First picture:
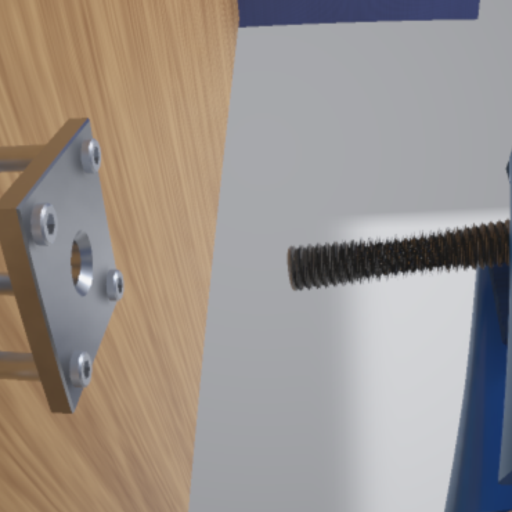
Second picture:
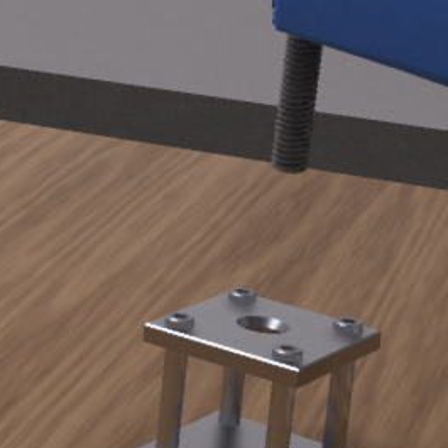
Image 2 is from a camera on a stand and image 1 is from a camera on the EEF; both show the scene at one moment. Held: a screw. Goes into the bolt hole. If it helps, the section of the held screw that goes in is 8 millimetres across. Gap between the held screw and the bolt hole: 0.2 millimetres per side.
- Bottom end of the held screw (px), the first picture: (291, 268)
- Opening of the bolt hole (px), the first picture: (82, 263)
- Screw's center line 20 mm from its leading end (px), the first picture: (410, 255)
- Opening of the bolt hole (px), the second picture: (263, 324)
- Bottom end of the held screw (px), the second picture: (288, 167)
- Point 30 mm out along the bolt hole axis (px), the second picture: (277, 195)
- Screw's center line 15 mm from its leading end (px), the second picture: (296, 104)
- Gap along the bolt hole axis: 36.8 mm
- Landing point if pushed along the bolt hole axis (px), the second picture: (271, 326)
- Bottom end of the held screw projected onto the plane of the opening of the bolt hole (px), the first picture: (80, 271)
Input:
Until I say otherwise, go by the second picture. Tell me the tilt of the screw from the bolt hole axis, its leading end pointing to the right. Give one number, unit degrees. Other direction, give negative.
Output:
-1
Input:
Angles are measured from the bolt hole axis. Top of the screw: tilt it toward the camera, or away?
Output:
Away
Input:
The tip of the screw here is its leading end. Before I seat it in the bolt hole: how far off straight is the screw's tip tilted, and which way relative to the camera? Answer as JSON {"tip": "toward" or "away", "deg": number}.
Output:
{"tip": "away", "deg": 9}
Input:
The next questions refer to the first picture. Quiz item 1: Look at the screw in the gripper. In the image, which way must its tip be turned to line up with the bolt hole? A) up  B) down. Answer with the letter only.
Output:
A
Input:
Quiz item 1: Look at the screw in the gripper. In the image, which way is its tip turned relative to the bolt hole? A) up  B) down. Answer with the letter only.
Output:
B
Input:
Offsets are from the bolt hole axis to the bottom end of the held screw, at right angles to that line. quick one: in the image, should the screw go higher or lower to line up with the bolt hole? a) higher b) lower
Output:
a
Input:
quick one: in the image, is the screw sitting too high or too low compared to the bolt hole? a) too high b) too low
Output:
b
